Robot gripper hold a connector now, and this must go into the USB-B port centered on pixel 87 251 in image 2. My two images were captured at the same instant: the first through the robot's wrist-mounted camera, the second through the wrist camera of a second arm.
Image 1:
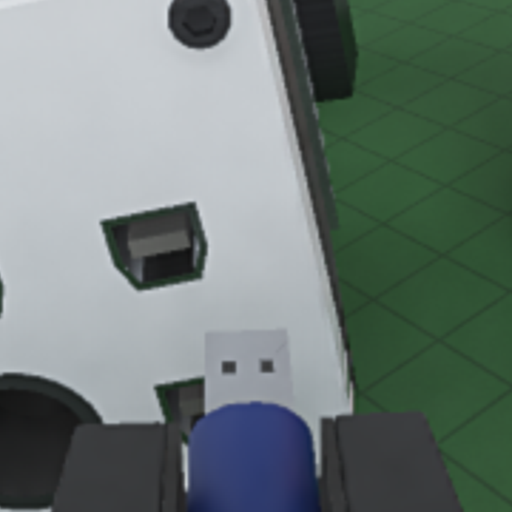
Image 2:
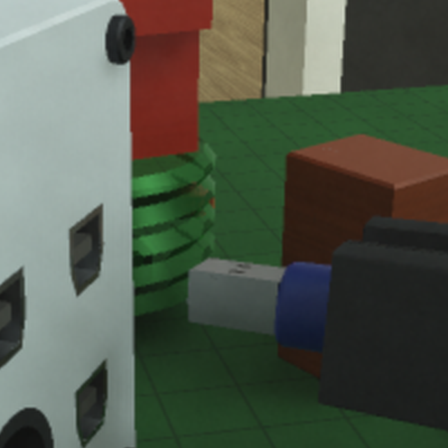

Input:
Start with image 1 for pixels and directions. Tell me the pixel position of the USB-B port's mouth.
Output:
(158, 248)
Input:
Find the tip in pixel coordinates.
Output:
(247, 358)
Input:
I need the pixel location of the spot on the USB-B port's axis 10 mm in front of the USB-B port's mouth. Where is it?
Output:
(154, 305)
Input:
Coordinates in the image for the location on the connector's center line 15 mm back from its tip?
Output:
(252, 469)
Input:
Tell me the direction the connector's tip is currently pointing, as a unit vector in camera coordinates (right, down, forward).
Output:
[-0.01, -0.45, 0.89]
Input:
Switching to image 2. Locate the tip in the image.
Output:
(196, 290)
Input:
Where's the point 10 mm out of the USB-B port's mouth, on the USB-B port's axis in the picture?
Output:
(160, 261)
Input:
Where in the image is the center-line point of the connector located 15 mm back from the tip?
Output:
(308, 306)
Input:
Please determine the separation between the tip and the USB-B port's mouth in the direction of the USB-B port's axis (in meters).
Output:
0.0122 m
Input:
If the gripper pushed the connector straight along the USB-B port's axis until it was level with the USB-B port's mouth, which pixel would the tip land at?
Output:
(111, 277)
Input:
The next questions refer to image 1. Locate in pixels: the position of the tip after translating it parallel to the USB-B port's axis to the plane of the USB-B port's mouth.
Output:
(244, 286)
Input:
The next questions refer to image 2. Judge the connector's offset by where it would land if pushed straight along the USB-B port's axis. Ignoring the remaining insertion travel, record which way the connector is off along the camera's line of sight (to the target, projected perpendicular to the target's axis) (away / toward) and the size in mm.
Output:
Away, 10.0 mm
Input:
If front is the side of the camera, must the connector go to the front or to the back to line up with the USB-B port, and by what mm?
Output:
To the front, 10.0 mm.
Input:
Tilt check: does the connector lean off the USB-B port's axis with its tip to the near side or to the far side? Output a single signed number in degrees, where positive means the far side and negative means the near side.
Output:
0
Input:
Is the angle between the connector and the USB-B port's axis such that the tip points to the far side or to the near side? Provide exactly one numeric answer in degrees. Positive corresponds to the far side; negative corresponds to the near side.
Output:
0
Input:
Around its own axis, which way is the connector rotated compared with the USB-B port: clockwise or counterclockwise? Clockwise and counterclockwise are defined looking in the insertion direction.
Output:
clockwise
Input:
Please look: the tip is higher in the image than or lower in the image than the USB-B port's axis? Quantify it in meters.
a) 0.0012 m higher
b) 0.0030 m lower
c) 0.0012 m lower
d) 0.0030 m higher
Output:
b
